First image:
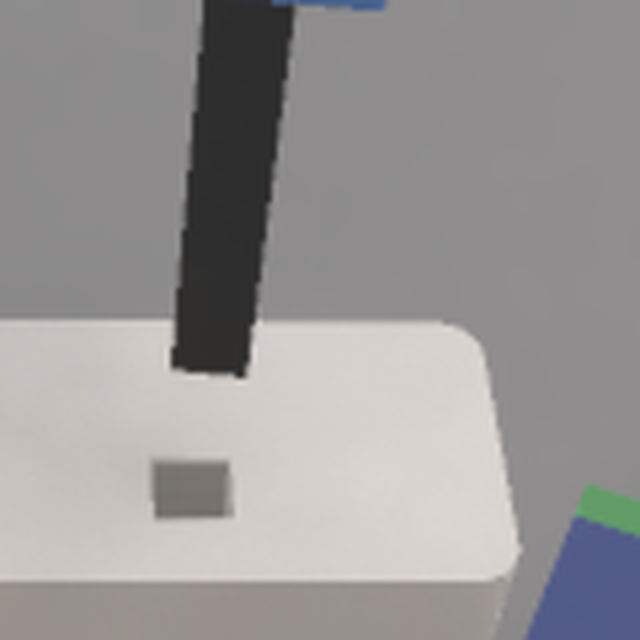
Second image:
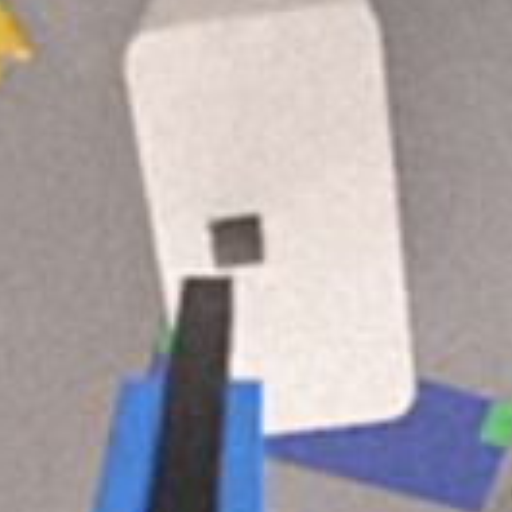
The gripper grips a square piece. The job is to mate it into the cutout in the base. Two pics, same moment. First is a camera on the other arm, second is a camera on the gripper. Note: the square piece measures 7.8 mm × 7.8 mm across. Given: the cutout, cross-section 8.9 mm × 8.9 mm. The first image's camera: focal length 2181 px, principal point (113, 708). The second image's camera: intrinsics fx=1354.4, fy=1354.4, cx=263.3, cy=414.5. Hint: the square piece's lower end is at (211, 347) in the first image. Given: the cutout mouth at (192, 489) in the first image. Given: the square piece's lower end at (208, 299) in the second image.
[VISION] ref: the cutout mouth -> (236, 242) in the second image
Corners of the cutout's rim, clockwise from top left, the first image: (151, 459), (229, 459), (235, 519), (154, 518)
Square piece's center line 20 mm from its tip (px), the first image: (228, 192)
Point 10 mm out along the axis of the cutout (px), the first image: (199, 426)
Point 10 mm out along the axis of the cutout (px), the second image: (235, 262)
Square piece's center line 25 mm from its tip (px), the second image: (201, 367)
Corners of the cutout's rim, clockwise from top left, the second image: (206, 220), (259, 213), (267, 264), (214, 271)
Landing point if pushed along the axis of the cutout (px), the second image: (214, 244)
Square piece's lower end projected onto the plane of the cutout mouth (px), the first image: (193, 514)

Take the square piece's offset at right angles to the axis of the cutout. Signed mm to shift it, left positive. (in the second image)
-3.7 mm

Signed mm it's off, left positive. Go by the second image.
3.7 mm

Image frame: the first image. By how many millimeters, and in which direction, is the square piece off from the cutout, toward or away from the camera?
3.7 mm toward the camera

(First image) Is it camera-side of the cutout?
Yes.
